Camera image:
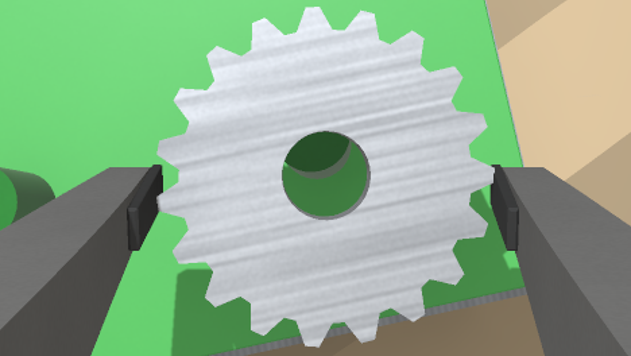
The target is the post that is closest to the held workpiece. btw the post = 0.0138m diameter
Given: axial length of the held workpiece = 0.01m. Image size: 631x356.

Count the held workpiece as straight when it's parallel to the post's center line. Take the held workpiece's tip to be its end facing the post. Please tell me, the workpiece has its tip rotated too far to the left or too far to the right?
Too far to the left.
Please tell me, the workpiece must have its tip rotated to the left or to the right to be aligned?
To the right.
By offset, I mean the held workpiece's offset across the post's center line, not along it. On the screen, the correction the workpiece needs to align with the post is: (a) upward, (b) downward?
(a) upward
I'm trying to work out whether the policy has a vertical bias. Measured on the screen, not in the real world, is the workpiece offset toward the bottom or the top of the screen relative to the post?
Bottom
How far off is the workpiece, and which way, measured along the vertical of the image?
7 mm toward the bottom
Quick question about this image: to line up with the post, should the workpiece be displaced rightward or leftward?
It should be displaced leftward.
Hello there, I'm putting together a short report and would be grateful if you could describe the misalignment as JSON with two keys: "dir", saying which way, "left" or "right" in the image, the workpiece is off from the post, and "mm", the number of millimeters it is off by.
{"dir": "right", "mm": 3}
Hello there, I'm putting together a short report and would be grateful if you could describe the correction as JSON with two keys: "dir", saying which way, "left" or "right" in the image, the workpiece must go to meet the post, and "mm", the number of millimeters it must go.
{"dir": "left", "mm": 3}
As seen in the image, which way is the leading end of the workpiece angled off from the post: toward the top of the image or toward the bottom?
top
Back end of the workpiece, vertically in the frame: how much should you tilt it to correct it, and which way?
4°, up
